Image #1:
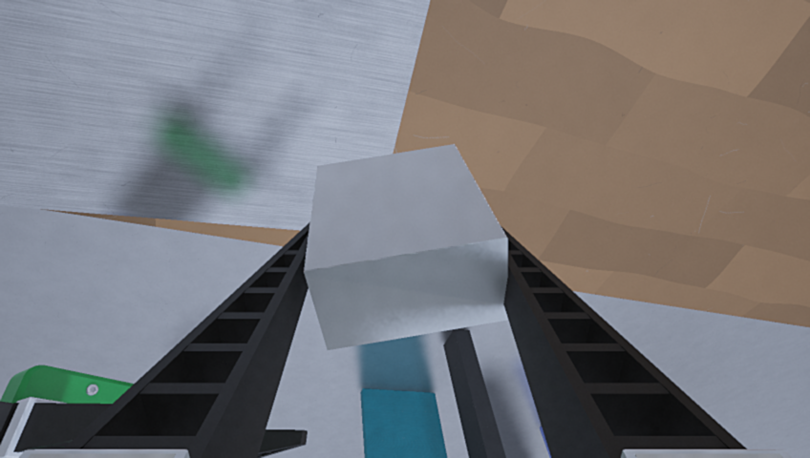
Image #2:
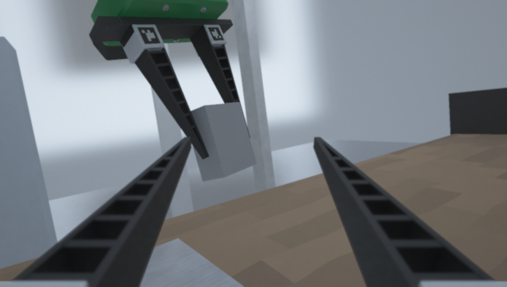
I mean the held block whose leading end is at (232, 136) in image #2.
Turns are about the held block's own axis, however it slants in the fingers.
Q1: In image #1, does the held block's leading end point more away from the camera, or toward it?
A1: away

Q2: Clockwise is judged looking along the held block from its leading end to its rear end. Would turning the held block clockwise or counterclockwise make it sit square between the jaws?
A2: counterclockwise
